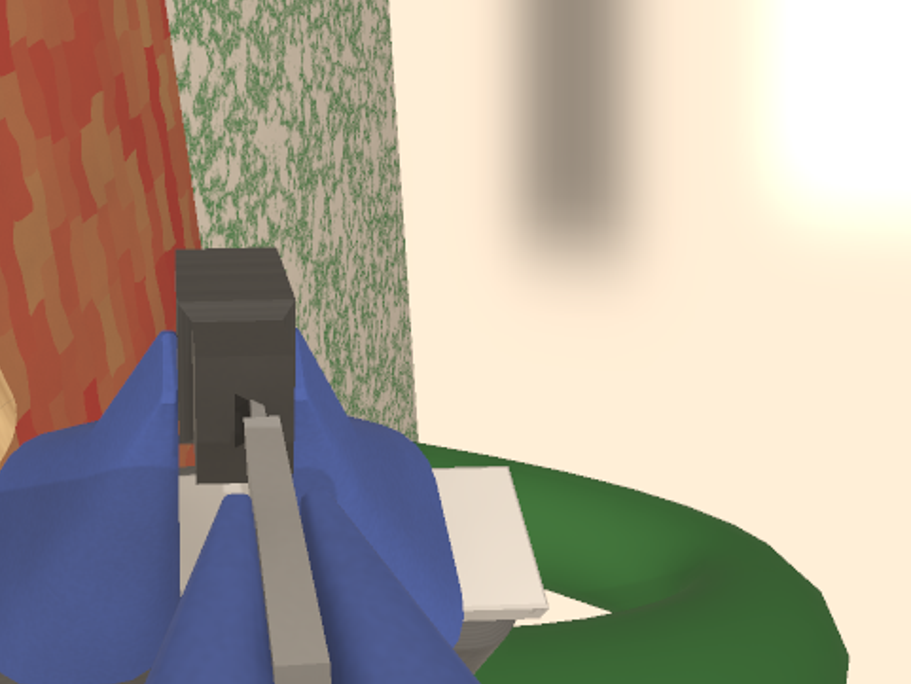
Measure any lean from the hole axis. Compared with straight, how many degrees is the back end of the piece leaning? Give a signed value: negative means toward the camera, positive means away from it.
-3°
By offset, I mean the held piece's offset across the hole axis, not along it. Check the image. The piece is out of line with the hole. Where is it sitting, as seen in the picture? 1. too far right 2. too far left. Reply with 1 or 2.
1
